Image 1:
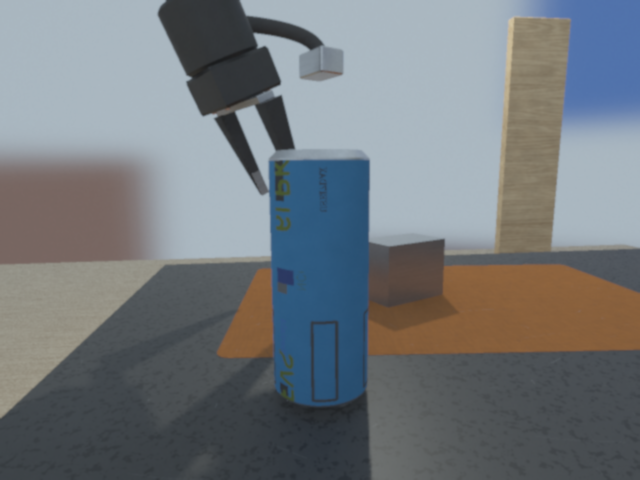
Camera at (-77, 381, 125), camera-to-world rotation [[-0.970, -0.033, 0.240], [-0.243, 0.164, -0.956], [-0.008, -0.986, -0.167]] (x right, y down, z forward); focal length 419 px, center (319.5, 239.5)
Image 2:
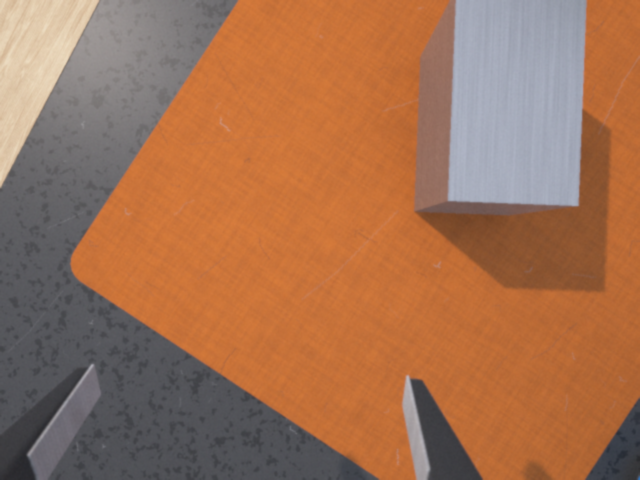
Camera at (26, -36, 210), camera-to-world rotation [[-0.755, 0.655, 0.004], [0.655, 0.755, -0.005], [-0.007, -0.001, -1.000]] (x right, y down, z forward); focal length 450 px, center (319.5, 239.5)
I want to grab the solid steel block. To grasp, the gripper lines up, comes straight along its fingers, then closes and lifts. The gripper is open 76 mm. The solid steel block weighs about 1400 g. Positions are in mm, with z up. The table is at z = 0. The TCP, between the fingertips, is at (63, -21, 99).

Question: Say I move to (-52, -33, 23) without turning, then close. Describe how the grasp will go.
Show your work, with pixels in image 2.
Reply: Open fingertips: (378, 118) and (562, 124)
Their height above the table: 23 mm
Way in: clear.
The fingers overlap it by 39 mm from their tips.
Width at the pads: 44 mm
Once gripped, the pads press on it head-on.
Weight: about 1400 g
Center of mass: (486, 119)
The pads can hold that.
Answer: It's held firmly, and lifts cleanly.

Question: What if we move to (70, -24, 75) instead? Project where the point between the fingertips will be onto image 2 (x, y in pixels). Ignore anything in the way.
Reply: (238, 365)

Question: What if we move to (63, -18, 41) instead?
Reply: (280, 341)

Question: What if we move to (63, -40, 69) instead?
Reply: (226, 308)

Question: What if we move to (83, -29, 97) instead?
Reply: (171, 409)

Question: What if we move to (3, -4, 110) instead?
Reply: (494, 280)

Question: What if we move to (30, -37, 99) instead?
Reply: (307, 248)

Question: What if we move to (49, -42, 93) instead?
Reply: (240, 279)

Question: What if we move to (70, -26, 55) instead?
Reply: (246, 347)
